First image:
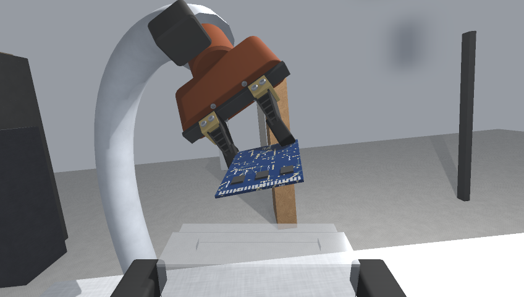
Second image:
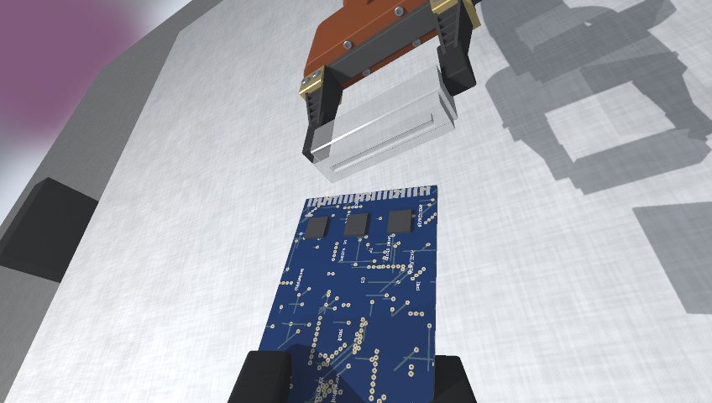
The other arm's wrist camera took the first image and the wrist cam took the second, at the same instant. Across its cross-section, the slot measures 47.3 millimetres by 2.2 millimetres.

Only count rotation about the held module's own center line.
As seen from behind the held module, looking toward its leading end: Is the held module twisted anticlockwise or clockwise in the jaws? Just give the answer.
Anticlockwise
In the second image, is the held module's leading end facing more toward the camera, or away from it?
Away
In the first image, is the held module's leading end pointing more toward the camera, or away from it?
Toward
